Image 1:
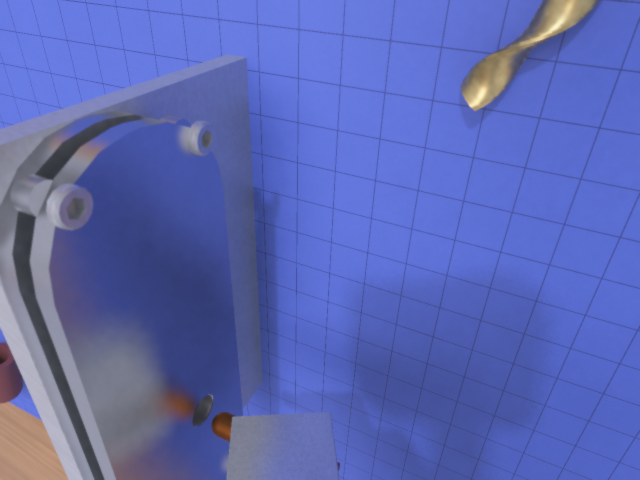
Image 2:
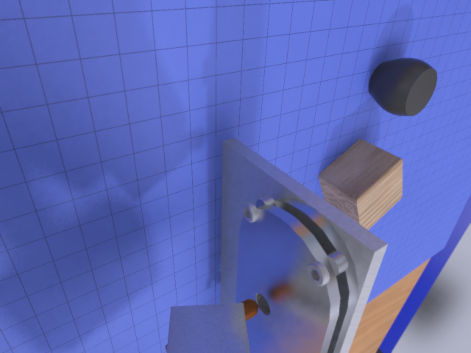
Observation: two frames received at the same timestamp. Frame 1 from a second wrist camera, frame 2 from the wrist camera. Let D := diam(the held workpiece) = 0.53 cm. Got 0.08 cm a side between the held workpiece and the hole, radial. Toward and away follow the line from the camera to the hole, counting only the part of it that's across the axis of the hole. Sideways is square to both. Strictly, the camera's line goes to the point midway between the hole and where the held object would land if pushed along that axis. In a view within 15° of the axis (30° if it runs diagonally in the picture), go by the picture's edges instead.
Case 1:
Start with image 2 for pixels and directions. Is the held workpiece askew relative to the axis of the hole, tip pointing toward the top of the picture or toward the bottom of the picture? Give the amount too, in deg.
0 deg
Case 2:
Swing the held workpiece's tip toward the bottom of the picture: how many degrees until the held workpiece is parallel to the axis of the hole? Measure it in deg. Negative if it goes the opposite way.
0
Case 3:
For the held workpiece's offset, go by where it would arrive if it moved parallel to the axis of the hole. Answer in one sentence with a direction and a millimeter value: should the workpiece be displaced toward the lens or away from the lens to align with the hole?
It should be displaced 1.5 mm away from the lens.
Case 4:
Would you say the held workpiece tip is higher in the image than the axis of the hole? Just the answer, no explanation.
yes
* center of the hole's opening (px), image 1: (203, 410)
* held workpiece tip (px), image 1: (213, 420)
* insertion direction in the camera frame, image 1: [-0.90, -0.26, 0.34]
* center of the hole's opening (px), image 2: (262, 304)
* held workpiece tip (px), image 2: (256, 304)
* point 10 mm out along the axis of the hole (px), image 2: (236, 320)
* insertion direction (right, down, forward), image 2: [0.82, -0.29, 0.49]
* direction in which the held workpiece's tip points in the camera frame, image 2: [0.82, -0.29, 0.49]
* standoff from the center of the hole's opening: 2.5 mm
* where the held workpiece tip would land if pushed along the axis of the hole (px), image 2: (262, 300)
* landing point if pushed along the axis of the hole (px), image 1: (204, 415)
